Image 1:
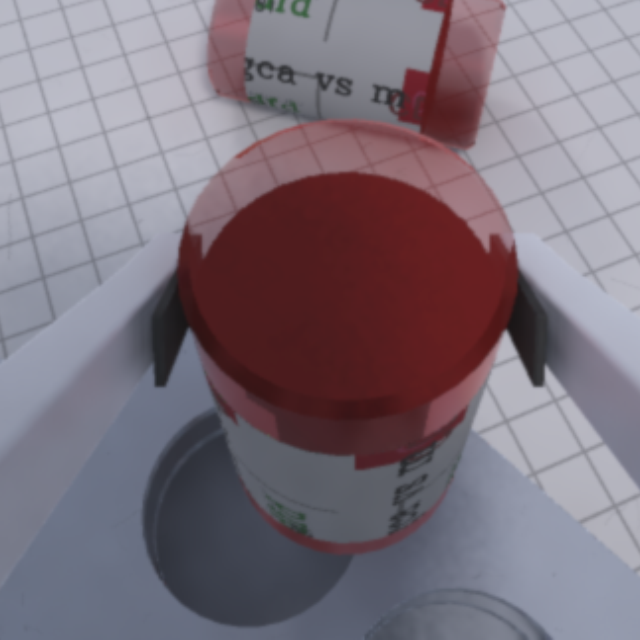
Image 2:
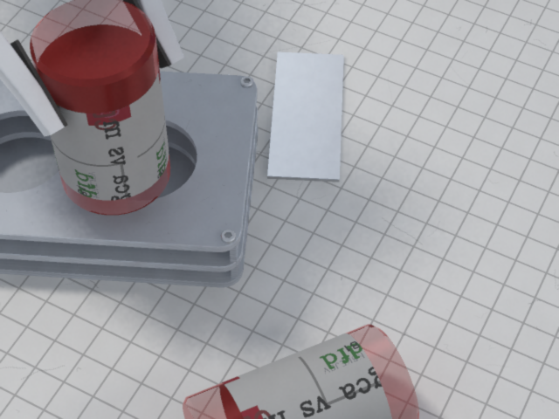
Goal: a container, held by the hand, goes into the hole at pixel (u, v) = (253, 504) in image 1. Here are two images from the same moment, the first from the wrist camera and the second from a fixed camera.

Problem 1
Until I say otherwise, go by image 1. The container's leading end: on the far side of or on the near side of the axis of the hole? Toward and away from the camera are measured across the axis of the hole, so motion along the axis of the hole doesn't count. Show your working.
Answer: Image 1: bottom at (345, 438), hole at (253, 504)
Image 2: bottom at (116, 174), hole at (143, 157)
Let g be the gap along the axis, d the offset away from image 1's camera, and s the offset to the right in image 1
s ≈ 22.1 mm
In image 1 it looks 6.9 mm out along the axis: 0.25 g + 0.95 d - 0.19 s = 6.9
In image 2 it looks -5.5 mm out along the axis: 0.63 g - 0.63 d - 0.46 s = -5.5
Solving: g = 15.1 mm, d = 7.7 mm
Answer: Far side
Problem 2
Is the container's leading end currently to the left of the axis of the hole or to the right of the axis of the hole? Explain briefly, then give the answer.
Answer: Bottom at (345, 438), hole at (253, 504)
Gap along the axis ≈ 15.0 mm
Pushed straight in, it lands at (345, 458)
Its miss has a component of 96.1 px right
Scale that way ≈ 4.34 px/mm
Offset = 96.1 / 4.34 = 22.1 mm
Answer: Right
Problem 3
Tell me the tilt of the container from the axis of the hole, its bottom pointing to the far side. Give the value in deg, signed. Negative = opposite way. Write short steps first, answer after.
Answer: Bottom at (345, 438)
50 mm back along its center line: (346, 349)
If it were straight, that would be at (349, 349)
The difference has a component of 0.2 px to the far side
At about 5.34 px/mm, that's 0.2 / 5.34 = 0.0 mm
Its top leans asin(0.0 / 50) = 0° that way
Answer: 0
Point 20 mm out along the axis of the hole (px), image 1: (246, 480)
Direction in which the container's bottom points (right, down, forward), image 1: [0.01, 0.56, 0.83]
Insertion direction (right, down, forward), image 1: [0.00, 0.56, 0.83]
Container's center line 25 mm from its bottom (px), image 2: (110, 138)
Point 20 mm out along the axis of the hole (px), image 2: (139, 130)
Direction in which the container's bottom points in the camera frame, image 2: [-0.01, 0.59, 0.81]
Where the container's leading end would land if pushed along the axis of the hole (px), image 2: (120, 193)
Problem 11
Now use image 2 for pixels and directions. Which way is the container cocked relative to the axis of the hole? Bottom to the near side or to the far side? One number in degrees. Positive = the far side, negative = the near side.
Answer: 0
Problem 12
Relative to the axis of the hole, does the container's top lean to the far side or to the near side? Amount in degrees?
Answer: 0 degrees
